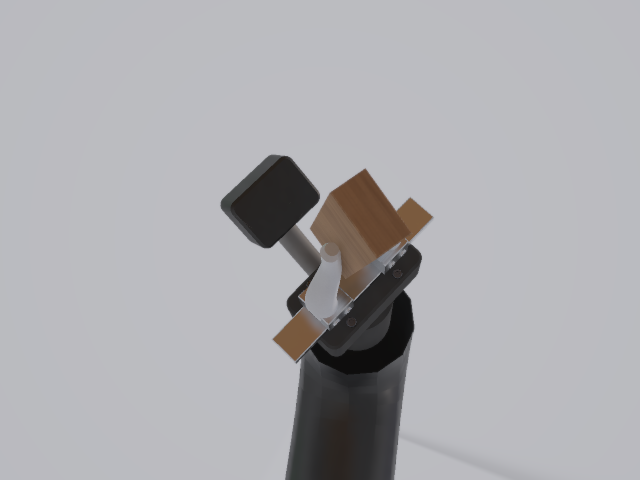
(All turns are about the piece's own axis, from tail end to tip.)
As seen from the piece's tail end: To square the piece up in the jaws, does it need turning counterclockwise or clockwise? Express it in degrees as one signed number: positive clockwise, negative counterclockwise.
10

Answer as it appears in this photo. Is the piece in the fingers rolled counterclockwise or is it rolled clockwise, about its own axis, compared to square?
Clockwise

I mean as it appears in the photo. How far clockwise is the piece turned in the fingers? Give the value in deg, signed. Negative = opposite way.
10

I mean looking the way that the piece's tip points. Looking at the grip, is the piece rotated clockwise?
No
